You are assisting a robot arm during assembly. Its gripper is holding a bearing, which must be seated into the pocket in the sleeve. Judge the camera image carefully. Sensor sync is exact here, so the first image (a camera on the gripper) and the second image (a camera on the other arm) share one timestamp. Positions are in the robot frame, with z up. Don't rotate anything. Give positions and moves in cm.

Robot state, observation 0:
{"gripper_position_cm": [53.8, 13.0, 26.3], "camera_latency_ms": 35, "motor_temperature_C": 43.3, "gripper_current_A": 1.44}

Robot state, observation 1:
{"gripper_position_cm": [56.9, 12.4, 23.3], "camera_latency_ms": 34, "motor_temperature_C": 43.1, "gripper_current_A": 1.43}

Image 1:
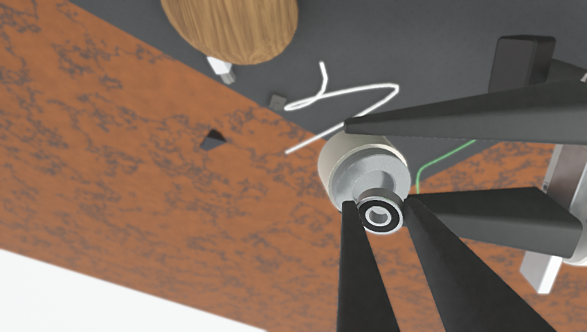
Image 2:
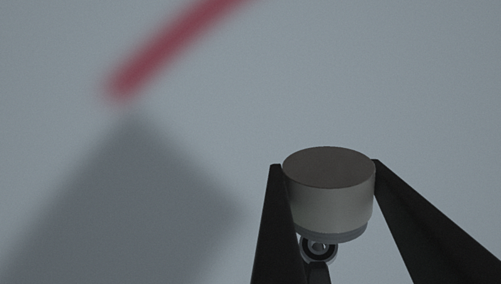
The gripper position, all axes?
[56.9, 12.4, 23.3]

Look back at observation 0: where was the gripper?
[53.8, 13.0, 26.3]

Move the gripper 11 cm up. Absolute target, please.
[56.9, 12.4, 34.3]
